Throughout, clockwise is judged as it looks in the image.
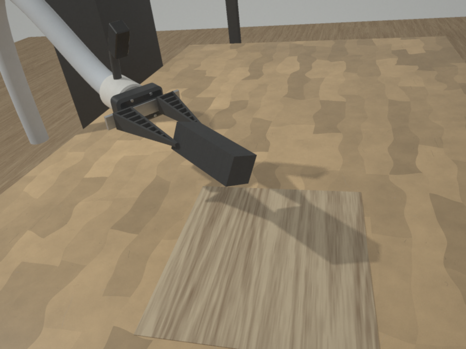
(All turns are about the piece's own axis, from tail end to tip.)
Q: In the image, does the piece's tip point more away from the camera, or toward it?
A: Toward
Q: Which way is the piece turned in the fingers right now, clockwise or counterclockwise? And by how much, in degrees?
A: Clockwise, 23 degrees
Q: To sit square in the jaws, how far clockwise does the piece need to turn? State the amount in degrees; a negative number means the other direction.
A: -23
